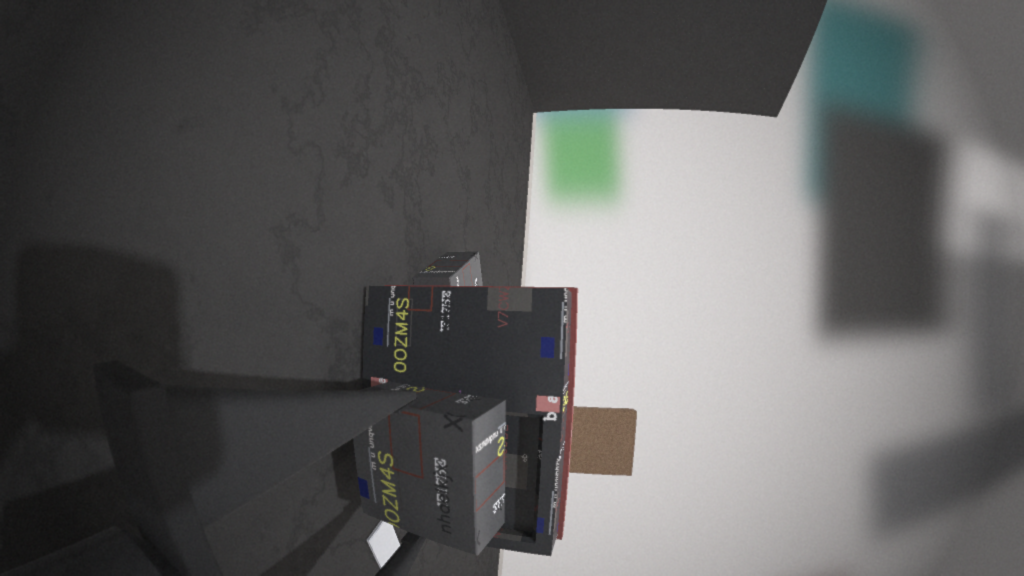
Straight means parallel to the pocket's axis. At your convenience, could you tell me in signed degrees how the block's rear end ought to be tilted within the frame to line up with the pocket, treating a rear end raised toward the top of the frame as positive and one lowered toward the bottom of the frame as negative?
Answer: +5°
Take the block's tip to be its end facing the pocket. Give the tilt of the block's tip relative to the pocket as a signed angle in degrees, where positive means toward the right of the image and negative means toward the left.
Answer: +8°
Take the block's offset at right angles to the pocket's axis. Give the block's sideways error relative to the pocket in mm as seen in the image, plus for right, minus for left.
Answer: -6.6 mm
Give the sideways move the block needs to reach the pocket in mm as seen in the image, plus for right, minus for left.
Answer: +6.6 mm
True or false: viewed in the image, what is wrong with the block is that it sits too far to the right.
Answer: False
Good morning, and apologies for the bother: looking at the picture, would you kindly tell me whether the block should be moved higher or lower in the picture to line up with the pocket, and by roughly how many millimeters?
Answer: Lower, by 14.2 mm
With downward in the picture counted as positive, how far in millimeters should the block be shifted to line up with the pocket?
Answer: +14.2 mm
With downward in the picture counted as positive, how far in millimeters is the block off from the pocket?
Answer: -14.2 mm
